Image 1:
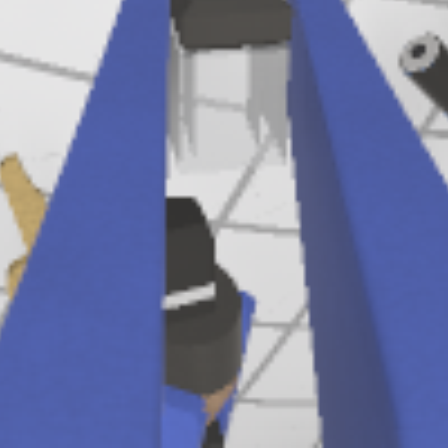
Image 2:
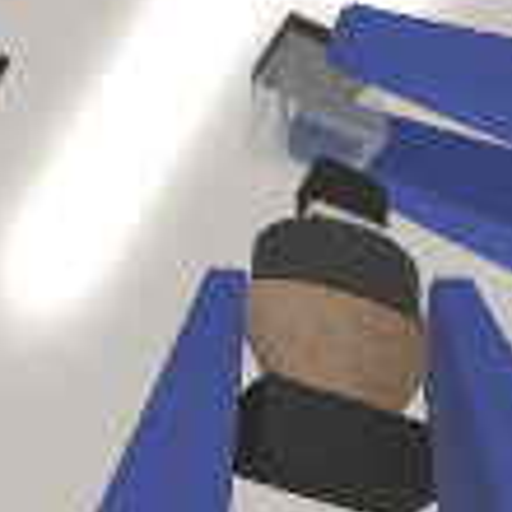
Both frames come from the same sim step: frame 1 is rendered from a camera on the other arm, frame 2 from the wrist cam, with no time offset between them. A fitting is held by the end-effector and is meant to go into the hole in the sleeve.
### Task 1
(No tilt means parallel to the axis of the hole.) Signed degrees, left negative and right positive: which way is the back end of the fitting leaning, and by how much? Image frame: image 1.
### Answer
+2.3°

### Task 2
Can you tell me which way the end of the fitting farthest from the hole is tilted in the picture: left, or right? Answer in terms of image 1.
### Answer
Right

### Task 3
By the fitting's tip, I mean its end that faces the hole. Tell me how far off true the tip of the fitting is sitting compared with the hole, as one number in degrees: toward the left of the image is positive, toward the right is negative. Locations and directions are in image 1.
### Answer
2.3°

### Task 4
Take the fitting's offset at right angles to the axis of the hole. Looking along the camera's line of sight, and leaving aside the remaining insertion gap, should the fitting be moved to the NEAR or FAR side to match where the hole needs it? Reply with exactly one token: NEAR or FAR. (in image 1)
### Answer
FAR

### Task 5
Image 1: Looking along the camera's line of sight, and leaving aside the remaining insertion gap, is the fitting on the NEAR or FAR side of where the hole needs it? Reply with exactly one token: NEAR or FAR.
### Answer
NEAR

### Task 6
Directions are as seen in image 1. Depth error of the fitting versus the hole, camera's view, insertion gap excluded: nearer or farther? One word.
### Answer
nearer

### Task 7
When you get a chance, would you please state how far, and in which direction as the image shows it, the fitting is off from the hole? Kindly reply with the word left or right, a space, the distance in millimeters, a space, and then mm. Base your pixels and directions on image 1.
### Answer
left 5.2 mm
